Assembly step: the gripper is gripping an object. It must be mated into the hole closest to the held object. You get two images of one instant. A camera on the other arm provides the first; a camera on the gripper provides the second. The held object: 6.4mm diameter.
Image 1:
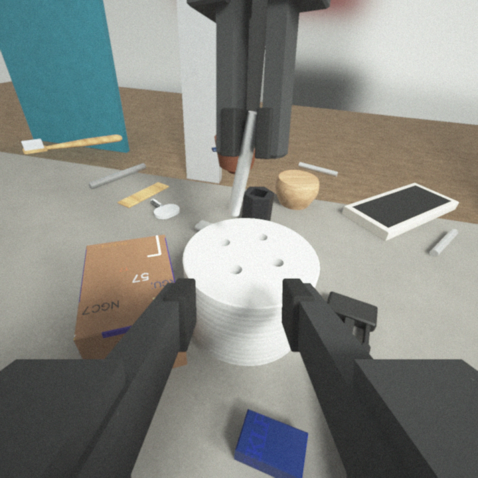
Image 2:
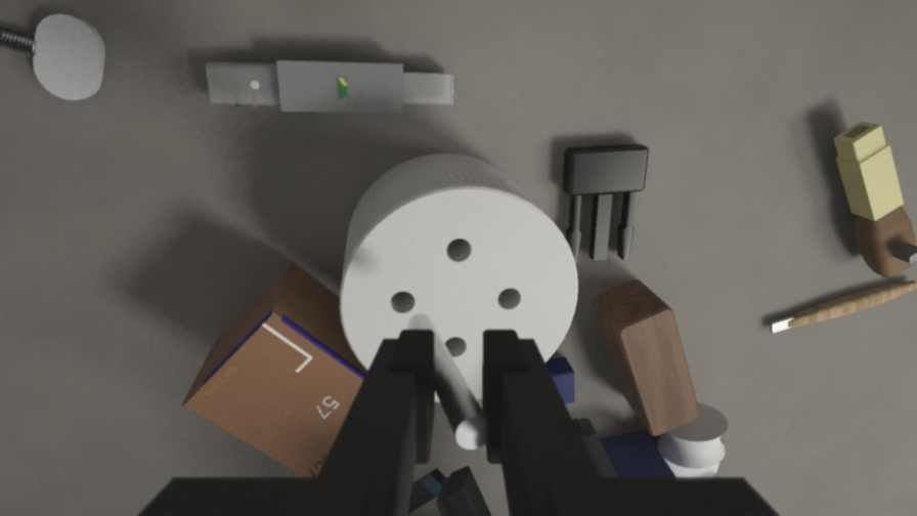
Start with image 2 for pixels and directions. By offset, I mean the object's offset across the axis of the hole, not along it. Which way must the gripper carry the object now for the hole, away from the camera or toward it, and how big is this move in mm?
Away from the camera, 2.4 mm.

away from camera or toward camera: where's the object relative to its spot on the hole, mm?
toward camera, 2.4 mm

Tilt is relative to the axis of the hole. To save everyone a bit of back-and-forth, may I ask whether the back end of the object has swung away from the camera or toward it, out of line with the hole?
Toward

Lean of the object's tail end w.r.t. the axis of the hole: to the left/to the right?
Right

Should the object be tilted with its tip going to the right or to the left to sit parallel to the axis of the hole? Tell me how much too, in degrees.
7° right
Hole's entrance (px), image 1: (223, 242)
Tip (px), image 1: (233, 213)
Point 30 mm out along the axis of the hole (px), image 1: (225, 195)
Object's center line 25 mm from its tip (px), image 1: (243, 168)
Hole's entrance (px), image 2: (402, 302)
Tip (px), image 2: (419, 325)
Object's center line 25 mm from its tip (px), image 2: (441, 367)
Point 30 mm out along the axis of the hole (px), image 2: (409, 358)
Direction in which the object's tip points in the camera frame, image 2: [-0.25, -0.25, 0.93]
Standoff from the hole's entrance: 19.1 mm
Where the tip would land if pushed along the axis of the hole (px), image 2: (414, 293)
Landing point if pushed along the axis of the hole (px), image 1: (231, 241)

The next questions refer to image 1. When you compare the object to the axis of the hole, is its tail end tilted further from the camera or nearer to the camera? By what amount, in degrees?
4° further

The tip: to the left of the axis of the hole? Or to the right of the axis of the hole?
Right

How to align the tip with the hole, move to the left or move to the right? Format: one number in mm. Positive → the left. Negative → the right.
4.5
